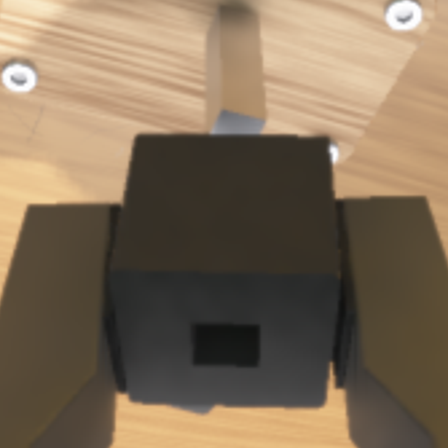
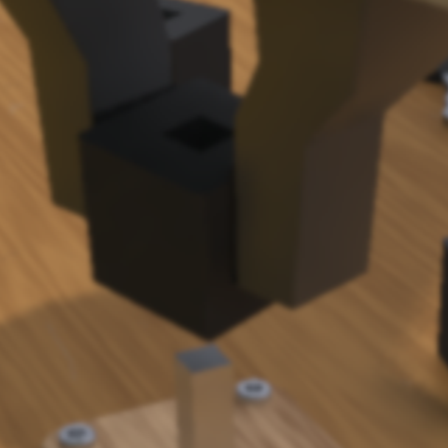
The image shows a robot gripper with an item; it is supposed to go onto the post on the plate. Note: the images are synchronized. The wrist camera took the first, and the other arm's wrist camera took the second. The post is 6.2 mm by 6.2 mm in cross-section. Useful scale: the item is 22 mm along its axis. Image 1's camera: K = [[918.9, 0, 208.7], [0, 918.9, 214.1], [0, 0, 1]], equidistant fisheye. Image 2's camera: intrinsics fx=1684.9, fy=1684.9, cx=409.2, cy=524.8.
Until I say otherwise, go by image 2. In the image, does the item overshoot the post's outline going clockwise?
No.
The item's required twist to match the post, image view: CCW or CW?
CW
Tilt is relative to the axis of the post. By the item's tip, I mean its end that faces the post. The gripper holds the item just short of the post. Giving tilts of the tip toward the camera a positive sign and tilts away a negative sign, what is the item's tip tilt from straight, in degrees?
-5°
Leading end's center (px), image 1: (232, 205)
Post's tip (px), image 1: (236, 131)
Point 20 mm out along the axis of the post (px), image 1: (240, 249)
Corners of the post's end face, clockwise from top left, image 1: (221, 108), (267, 120), (250, 153), (205, 142)
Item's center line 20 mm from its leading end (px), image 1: (226, 333)
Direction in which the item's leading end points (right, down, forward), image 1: [0.05, -0.68, 0.73]
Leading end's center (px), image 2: (207, 278)
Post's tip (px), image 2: (203, 358)
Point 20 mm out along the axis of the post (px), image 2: (198, 227)
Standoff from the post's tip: 12.4 mm
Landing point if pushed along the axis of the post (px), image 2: (210, 358)
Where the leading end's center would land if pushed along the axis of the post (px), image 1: (230, 136)
